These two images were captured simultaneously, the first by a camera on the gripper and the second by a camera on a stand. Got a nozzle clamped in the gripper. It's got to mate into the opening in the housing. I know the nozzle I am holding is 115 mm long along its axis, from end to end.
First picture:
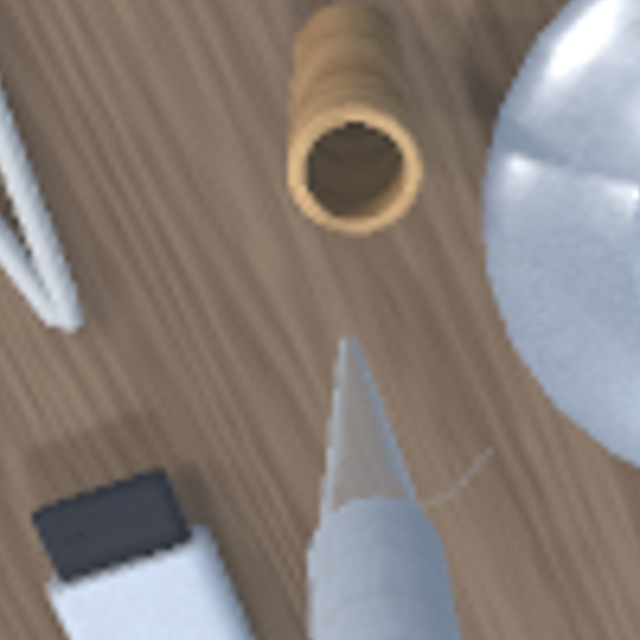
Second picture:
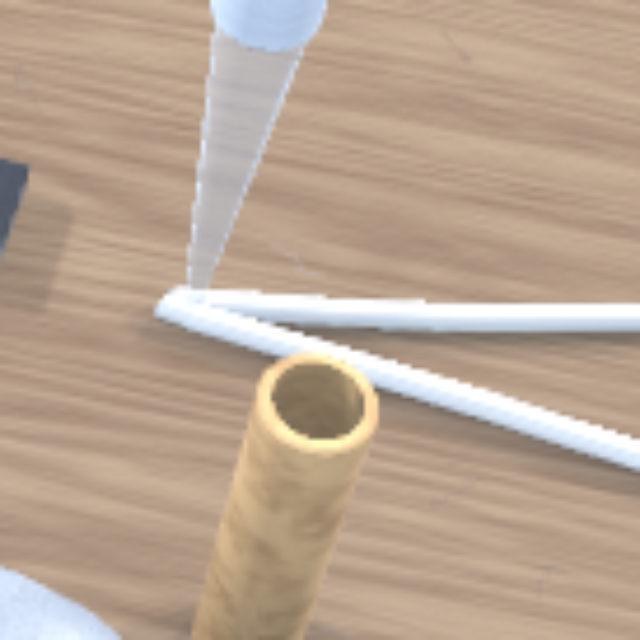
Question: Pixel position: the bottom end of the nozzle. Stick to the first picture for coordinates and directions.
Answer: [348, 343]

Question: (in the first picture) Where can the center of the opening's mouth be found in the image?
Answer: [355, 171]

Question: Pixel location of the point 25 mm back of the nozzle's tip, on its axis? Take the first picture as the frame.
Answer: [361, 443]

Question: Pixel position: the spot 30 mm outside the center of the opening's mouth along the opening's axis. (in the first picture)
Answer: [360, 276]

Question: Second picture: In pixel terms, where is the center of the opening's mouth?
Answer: [318, 400]

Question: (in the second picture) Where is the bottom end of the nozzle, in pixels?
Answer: [192, 301]

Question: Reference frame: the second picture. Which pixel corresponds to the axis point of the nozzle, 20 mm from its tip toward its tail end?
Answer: [221, 187]

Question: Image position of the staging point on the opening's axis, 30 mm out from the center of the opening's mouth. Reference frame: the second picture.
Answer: [373, 221]

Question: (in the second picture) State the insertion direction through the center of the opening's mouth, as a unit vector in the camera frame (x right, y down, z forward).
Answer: [-0.04, 0.61, 0.79]

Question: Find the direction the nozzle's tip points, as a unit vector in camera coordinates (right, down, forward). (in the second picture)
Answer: [-0.04, 0.58, 0.81]

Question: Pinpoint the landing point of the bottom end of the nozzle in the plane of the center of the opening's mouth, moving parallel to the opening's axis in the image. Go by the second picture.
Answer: [188, 319]

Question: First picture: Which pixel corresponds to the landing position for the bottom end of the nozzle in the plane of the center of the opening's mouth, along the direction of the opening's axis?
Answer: [348, 331]

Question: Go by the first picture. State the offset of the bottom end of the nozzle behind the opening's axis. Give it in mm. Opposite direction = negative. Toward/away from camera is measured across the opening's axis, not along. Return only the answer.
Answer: 16

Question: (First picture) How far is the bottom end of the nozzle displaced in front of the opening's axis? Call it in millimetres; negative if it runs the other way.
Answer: -16

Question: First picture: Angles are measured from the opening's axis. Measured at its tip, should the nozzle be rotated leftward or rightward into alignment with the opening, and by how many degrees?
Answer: Rightward, 2°

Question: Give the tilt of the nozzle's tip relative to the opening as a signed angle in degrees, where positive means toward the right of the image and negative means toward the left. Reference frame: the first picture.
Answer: -2°

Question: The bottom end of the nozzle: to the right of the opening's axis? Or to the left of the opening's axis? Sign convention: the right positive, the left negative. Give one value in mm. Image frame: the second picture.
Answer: -15

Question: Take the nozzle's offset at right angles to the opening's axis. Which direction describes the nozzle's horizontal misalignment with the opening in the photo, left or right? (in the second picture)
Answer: Left
